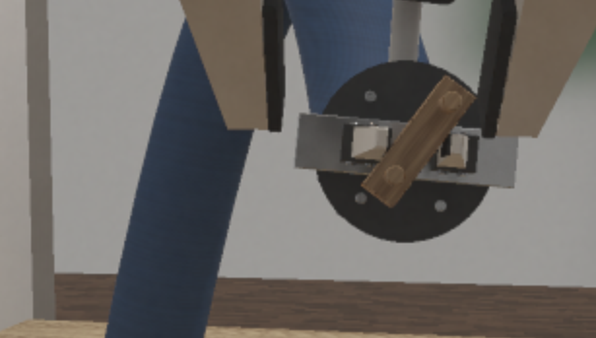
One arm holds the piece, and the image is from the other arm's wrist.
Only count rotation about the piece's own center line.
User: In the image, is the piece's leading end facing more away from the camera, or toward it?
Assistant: Toward
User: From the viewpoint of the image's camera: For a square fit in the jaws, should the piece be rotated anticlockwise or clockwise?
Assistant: Anticlockwise
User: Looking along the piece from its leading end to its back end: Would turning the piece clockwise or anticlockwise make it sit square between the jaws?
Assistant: Anticlockwise
